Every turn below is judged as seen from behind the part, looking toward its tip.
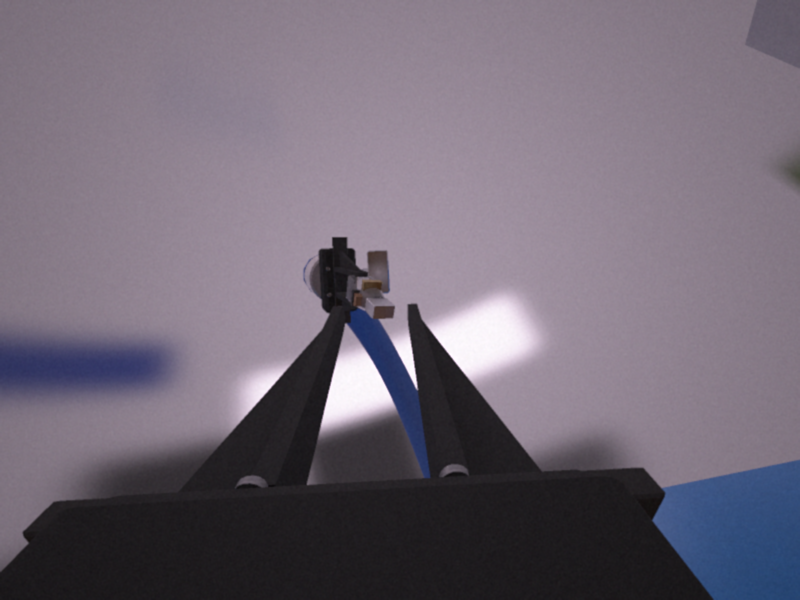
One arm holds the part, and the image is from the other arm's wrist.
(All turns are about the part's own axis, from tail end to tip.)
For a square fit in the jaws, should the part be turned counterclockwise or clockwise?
clockwise
